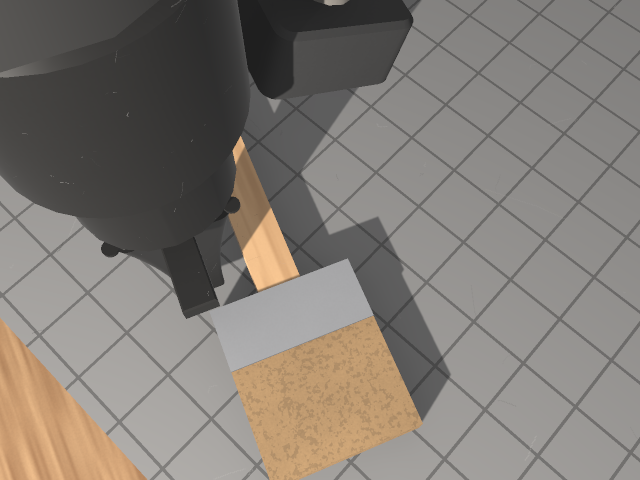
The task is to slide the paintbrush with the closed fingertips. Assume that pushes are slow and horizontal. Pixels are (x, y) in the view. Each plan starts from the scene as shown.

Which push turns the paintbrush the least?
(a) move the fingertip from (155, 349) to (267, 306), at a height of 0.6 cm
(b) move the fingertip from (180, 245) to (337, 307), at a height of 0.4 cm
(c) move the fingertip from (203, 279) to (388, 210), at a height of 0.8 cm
(a)

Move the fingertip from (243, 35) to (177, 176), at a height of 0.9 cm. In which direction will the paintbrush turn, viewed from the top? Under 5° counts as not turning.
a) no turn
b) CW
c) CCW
c

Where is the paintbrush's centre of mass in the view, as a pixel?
(285, 301)

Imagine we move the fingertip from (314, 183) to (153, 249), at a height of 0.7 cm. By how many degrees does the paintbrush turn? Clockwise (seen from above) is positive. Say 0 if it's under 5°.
-38

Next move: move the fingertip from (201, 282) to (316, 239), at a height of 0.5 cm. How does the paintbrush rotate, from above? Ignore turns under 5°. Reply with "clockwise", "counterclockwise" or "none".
clockwise

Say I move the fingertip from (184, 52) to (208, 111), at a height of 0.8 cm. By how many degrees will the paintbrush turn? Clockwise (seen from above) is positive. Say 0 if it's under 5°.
0
